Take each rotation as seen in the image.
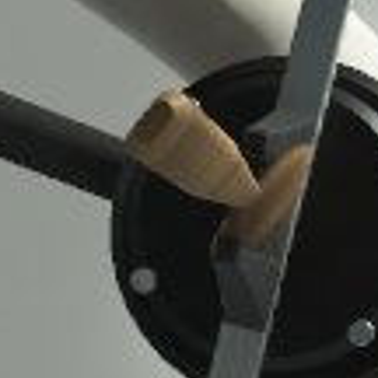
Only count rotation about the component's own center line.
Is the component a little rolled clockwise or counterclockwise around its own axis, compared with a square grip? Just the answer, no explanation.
clockwise
